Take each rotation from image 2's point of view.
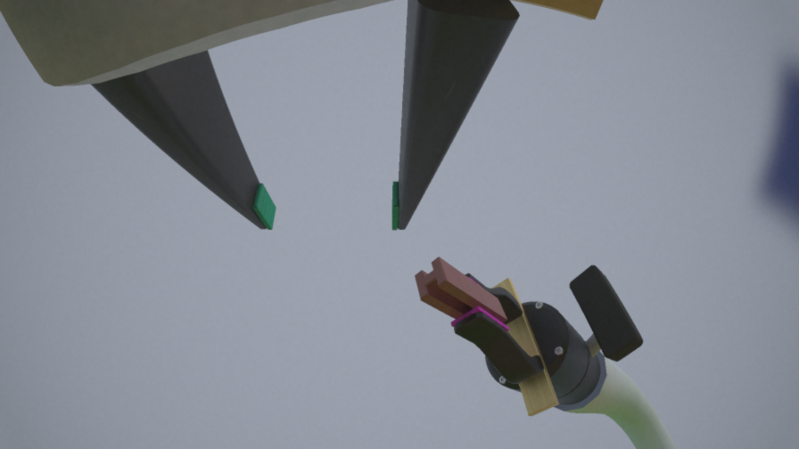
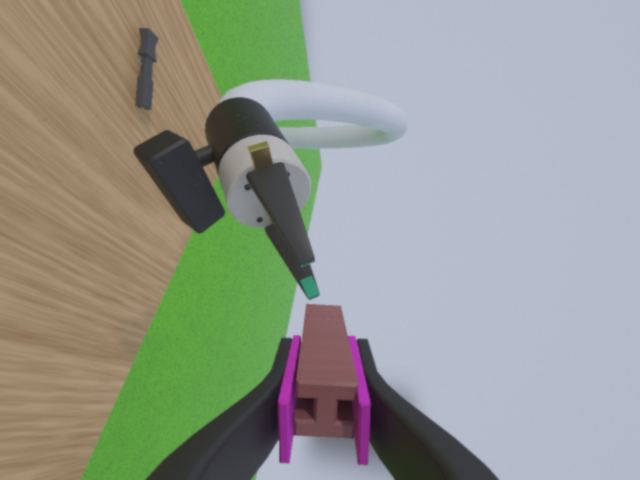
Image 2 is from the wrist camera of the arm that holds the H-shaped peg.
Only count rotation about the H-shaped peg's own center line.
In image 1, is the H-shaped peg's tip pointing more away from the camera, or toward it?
Toward
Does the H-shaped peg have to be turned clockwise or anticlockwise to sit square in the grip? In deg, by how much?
Anticlockwise, 3.4°
